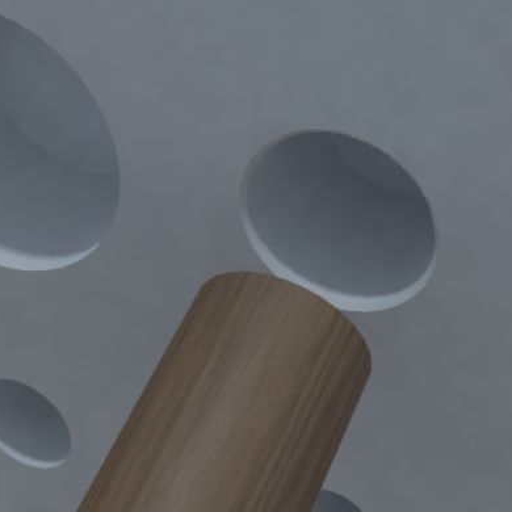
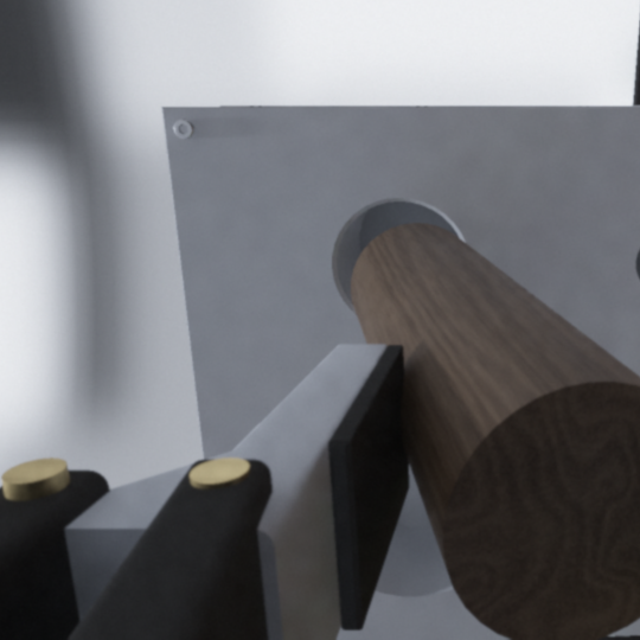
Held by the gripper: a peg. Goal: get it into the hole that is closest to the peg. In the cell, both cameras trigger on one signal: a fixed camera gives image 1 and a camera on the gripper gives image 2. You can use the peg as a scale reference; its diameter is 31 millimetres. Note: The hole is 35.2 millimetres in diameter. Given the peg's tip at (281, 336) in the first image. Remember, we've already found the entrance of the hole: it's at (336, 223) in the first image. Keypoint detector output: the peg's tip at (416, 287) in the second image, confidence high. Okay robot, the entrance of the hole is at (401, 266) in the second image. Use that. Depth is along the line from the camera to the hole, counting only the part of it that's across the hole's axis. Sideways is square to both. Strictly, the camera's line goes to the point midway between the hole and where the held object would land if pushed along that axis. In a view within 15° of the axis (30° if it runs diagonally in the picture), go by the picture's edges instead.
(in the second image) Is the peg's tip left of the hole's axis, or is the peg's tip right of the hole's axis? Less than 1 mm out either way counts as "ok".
right
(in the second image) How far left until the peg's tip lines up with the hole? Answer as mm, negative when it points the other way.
6.4
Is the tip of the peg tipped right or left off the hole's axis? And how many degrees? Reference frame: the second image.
left, 14°
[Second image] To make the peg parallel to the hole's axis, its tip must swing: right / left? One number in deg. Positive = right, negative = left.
14
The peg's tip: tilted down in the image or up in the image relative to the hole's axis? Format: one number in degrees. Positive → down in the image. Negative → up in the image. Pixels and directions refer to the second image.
0
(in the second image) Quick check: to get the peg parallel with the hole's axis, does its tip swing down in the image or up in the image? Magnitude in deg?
0°
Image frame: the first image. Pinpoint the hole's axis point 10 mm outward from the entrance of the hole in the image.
(315, 253)
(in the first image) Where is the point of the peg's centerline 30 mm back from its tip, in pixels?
(206, 488)
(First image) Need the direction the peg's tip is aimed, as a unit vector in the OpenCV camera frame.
[0.42, -0.66, 0.62]
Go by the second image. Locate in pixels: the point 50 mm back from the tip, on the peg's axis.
(462, 349)
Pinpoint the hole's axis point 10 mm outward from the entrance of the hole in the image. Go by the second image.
(397, 274)
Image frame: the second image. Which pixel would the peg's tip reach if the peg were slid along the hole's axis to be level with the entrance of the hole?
(425, 265)
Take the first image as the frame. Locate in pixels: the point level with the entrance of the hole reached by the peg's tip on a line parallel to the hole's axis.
(336, 253)
